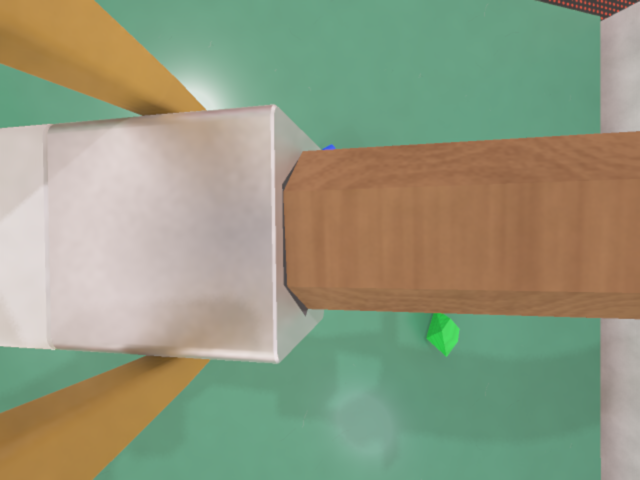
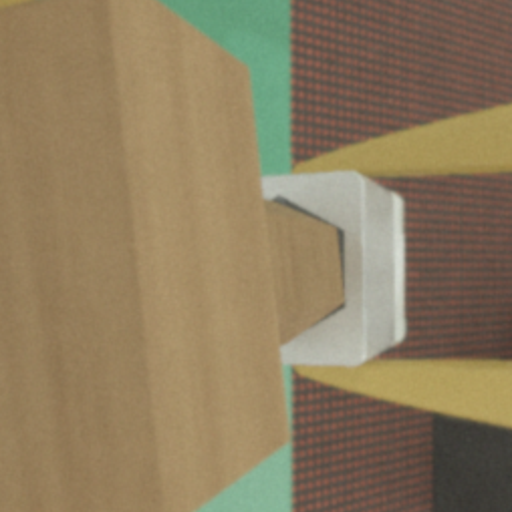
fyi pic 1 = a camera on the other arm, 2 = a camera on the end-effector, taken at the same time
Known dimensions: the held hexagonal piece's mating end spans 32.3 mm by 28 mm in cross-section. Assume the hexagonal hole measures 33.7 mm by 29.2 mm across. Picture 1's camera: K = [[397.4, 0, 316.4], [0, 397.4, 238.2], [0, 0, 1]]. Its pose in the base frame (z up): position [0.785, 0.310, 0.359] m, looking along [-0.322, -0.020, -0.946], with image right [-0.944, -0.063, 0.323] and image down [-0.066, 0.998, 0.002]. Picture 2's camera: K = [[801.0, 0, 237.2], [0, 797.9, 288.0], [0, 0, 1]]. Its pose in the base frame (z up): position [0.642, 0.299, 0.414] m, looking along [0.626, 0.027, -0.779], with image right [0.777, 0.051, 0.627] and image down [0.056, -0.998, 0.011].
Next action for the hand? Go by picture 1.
Roll the held hexagonal piece 6 degrees clockwise, as seen from its tail end. Then push it straight in.
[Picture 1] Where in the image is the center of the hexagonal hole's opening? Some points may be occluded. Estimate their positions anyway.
(304, 234)
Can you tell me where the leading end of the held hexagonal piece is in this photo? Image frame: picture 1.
(305, 231)
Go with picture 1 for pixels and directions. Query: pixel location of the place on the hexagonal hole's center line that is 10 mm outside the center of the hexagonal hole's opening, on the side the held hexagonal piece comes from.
(353, 233)
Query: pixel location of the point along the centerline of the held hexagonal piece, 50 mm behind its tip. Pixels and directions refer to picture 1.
(580, 228)
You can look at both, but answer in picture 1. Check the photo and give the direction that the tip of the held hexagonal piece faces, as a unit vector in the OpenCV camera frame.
[-0.98, 0.01, 0.22]
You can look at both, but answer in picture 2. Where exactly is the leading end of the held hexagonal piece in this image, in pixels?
(278, 272)
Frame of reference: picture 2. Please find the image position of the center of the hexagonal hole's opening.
(280, 270)
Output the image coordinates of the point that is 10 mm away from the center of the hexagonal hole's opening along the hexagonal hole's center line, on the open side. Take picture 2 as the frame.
(266, 270)
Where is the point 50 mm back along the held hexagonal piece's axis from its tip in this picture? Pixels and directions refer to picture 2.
(190, 273)
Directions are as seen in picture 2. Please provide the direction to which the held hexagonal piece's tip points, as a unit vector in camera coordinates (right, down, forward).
[0.34, -0.02, 0.94]
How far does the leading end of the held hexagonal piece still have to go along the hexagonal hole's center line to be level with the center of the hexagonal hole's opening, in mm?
0.1 mm
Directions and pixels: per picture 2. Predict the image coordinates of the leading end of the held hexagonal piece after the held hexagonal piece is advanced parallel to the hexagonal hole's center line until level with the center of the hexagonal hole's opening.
(279, 272)
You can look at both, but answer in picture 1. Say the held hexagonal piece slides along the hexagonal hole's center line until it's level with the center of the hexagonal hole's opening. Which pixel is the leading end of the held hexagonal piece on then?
(304, 231)
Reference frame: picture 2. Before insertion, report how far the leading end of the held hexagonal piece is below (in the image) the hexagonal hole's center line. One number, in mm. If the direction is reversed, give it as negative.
+0.5
